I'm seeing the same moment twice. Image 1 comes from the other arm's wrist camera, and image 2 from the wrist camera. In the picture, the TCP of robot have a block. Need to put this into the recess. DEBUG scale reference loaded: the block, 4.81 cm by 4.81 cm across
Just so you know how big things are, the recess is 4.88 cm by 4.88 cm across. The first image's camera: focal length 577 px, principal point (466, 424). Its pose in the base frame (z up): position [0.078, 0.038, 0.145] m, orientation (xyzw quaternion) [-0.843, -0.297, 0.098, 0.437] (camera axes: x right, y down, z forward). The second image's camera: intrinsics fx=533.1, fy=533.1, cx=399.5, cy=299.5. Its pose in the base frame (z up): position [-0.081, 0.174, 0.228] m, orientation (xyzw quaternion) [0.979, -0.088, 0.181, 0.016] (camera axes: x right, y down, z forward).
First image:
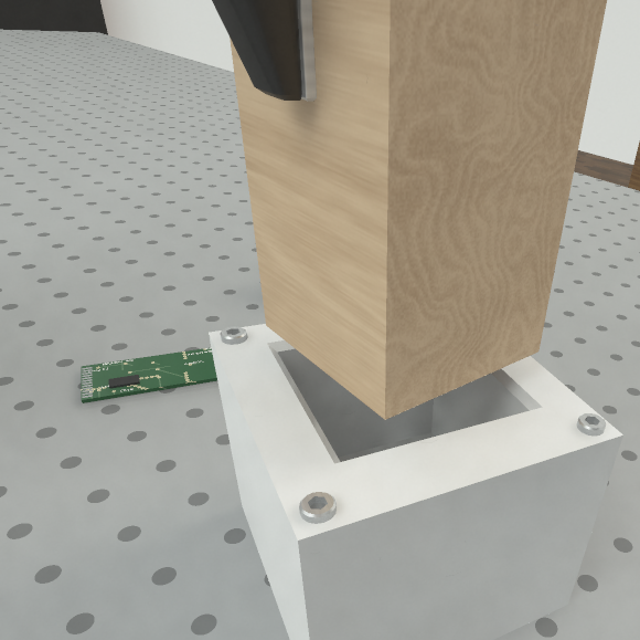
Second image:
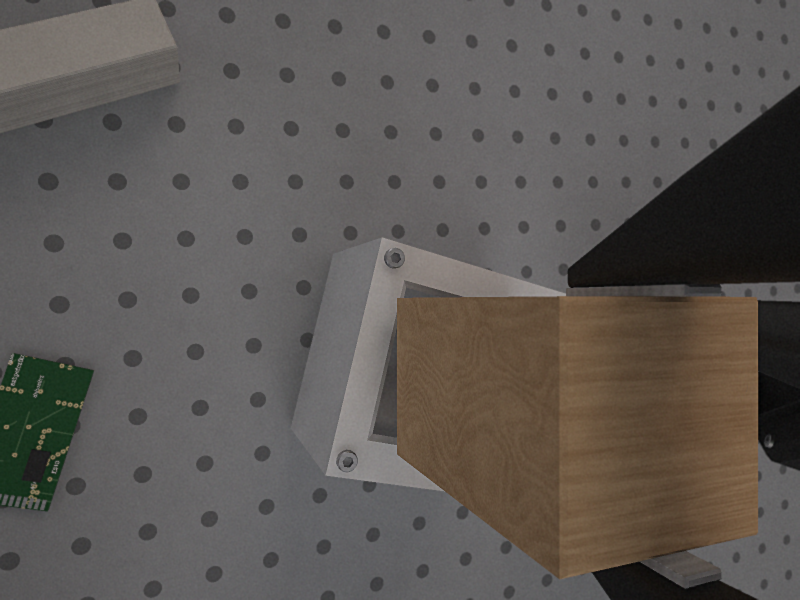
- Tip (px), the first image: (403, 342)
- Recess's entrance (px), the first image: (399, 373)
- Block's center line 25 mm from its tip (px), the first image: (406, 243)
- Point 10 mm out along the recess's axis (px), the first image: (400, 339)
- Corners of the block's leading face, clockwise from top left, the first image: (272, 329), (415, 288), (532, 354), (385, 419)
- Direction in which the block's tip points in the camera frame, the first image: [-0.09, 0.80, 0.60]
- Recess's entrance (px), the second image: (457, 374)
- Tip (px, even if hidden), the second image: (464, 371)
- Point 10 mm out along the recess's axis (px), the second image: (471, 378)
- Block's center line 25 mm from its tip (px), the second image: (506, 383)
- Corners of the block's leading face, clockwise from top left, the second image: (398, 301), (525, 300), (525, 436), (398, 449)
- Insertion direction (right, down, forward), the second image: [-0.36, 0.00, 0.93]
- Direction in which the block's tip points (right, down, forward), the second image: [-0.36, 0.00, 0.93]
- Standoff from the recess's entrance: 8.0 mm
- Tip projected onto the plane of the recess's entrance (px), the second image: (453, 368)
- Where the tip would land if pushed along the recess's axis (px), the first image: (402, 369)

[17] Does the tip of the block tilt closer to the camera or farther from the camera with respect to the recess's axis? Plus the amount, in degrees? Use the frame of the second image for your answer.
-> 0 degrees

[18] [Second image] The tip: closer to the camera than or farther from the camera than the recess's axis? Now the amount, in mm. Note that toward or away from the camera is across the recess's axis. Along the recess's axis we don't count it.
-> 1.7 mm closer

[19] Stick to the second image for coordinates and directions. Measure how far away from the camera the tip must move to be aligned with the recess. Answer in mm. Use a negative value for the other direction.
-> 1.7

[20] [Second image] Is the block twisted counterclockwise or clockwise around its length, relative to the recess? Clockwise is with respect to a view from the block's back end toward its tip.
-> Counterclockwise

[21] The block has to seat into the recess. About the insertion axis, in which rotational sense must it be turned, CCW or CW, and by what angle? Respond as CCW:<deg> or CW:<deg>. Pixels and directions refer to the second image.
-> CW:14
